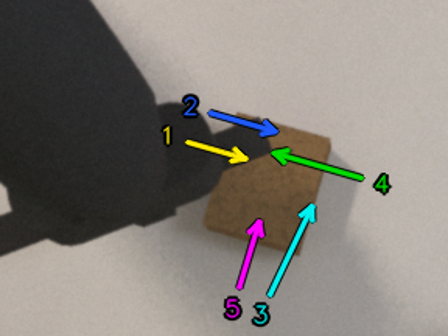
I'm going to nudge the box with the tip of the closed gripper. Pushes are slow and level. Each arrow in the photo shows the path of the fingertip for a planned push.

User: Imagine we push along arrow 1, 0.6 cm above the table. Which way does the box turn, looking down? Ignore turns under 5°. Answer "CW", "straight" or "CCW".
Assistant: CW
